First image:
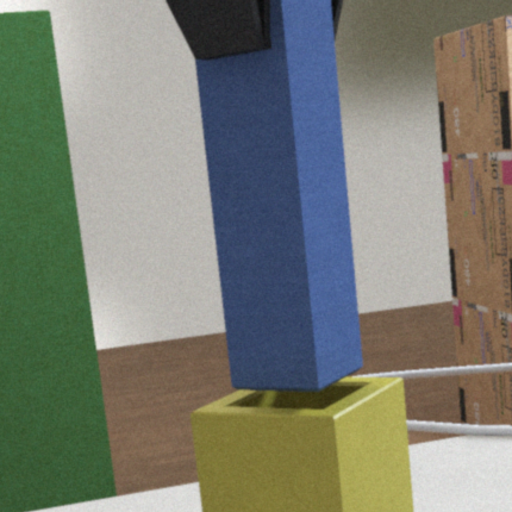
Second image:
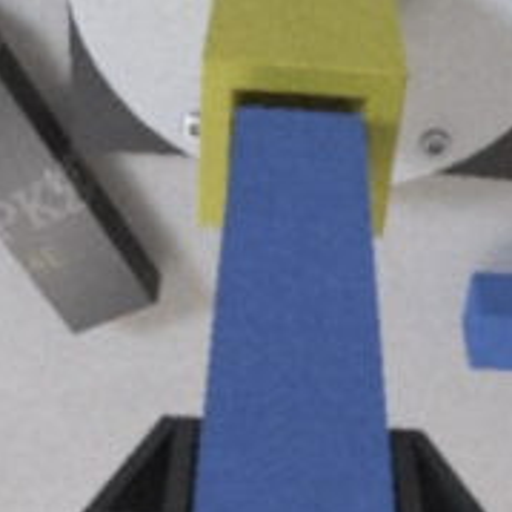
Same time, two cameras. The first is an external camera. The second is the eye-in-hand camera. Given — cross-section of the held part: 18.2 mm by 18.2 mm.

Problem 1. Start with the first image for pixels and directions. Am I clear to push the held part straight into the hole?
Yes. It's lined up and straight, so slide it straight in.
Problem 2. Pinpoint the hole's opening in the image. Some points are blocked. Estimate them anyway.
x=299, y=393
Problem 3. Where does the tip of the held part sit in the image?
x=299, y=380
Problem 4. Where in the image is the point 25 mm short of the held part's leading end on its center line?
x=285, y=247
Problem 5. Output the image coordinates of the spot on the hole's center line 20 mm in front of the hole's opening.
x=289, y=288
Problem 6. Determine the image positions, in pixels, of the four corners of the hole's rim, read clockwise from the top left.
x=228, y=405, x=280, y=381, x=368, y=382, x=321, y=408
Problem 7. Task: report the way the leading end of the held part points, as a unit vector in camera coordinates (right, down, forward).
[0.09, 0.98, 0.19]
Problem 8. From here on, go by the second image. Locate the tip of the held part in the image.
x=294, y=162
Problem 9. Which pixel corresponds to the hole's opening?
x=297, y=152
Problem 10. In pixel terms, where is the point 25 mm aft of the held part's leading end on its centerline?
x=292, y=265
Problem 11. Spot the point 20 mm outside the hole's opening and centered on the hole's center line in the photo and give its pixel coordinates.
x=295, y=230
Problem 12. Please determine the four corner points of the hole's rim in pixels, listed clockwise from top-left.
x=235, y=91, x=368, y=101, x=354, y=210, x=229, y=202
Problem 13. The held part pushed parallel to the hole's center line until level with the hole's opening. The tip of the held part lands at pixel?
x=294, y=152
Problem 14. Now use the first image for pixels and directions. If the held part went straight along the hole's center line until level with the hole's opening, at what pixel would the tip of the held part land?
x=300, y=393
